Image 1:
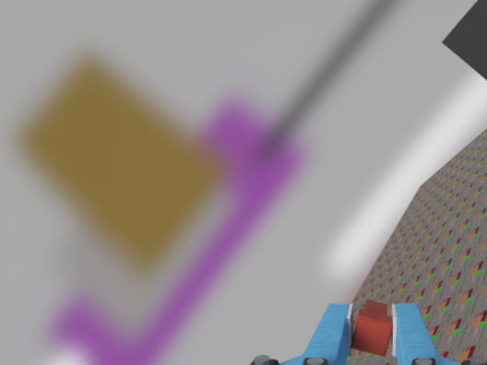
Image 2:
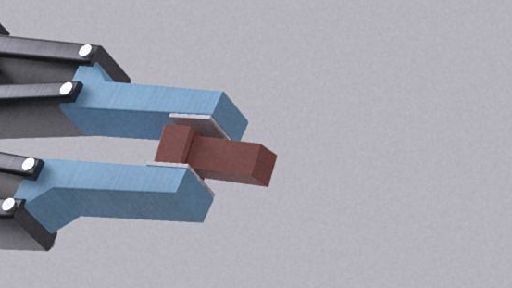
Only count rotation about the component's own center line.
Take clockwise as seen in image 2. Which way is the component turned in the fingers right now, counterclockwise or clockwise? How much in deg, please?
14° counterclockwise

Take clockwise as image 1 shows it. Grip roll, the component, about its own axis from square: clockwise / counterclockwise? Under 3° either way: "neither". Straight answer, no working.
clockwise

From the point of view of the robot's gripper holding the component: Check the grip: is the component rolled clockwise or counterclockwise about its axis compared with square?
clockwise

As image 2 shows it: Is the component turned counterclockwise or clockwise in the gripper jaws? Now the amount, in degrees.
14° counterclockwise
